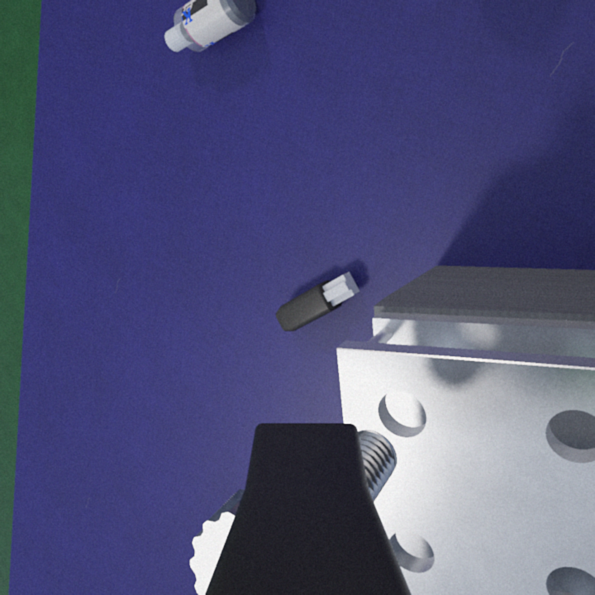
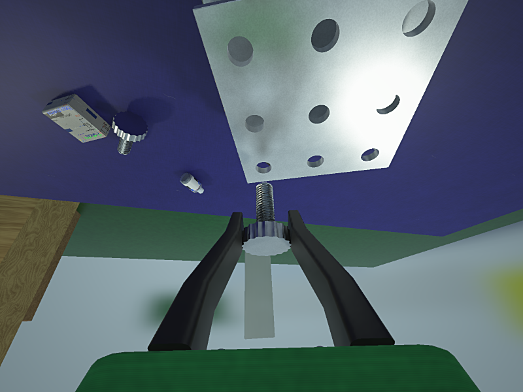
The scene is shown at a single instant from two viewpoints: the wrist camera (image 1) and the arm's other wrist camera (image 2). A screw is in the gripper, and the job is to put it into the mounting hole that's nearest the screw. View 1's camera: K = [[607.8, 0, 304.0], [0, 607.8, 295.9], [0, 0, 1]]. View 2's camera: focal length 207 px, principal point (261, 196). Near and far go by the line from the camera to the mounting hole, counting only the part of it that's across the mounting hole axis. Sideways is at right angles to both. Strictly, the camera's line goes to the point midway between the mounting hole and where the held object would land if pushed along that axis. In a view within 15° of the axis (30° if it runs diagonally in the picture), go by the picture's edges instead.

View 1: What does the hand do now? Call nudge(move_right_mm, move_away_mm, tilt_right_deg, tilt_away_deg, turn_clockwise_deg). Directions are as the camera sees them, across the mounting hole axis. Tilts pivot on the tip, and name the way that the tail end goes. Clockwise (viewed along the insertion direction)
nudge(0.1, 0.0, 0, 0, 0)
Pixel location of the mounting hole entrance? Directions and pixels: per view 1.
(401, 414)
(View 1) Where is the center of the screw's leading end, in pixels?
(372, 453)
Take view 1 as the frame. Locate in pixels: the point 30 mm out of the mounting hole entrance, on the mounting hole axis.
(367, 461)
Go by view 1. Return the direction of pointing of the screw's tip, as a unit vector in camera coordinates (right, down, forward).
[0.46, -0.27, 0.85]
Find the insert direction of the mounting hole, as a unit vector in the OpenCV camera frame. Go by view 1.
[0.46, -0.27, 0.85]
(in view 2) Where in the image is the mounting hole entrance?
(263, 167)
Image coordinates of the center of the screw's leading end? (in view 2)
(264, 187)
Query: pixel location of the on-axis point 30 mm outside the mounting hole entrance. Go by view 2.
(264, 191)
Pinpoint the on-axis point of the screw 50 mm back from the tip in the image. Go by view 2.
(266, 235)
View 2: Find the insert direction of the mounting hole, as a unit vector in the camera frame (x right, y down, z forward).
[-0.02, -0.80, 0.60]
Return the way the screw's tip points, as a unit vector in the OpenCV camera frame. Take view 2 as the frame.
[-0.02, -0.80, 0.60]
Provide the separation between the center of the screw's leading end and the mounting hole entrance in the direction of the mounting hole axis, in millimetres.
25.6 mm
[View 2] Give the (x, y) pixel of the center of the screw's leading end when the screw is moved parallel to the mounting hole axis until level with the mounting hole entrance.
(263, 167)
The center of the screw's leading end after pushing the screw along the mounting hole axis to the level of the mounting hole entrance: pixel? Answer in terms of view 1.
(401, 414)
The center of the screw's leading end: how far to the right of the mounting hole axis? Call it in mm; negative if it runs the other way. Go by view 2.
0.0
